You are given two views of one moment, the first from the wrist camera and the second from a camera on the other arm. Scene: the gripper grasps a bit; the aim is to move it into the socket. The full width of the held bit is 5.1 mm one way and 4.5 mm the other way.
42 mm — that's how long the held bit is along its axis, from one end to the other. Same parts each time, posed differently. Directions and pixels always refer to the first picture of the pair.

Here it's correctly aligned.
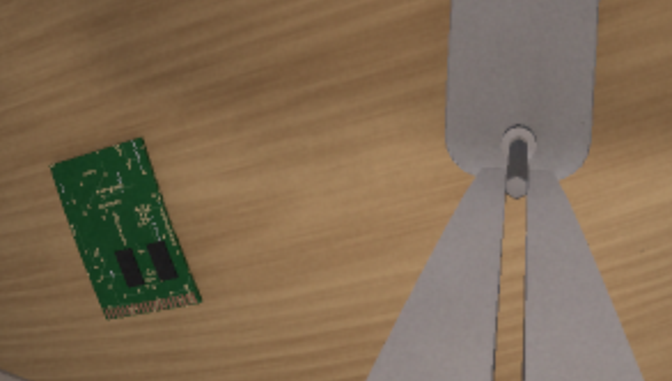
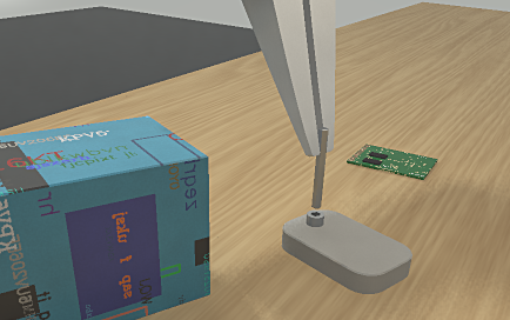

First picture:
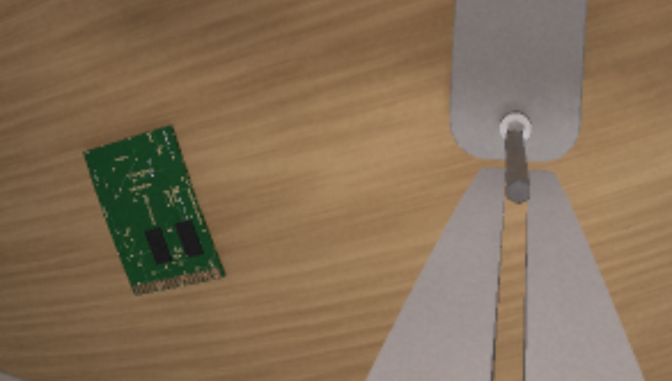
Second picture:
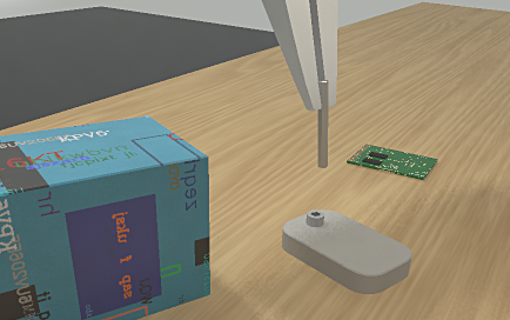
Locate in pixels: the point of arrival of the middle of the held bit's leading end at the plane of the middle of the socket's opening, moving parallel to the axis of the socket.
[515, 122]
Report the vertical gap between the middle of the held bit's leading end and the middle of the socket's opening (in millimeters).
26.8 mm

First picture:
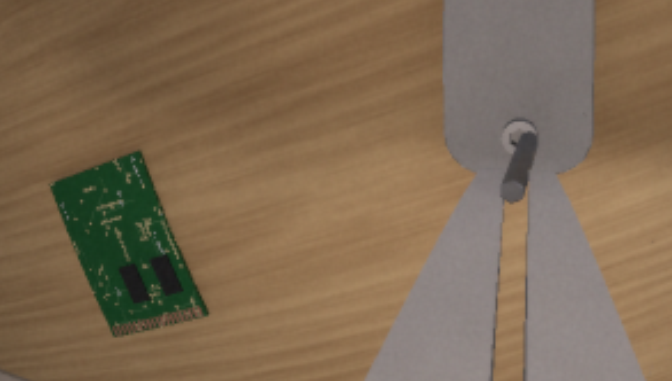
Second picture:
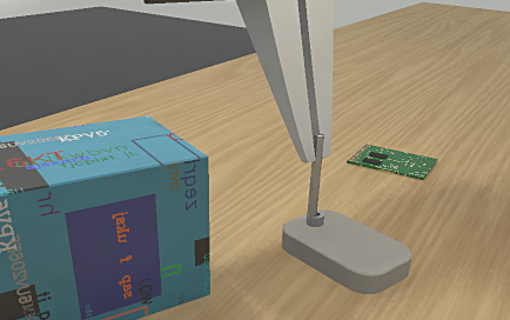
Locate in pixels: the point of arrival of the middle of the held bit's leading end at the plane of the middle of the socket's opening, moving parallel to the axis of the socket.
[529, 139]
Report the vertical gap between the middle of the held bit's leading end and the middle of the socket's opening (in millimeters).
0.4 mm
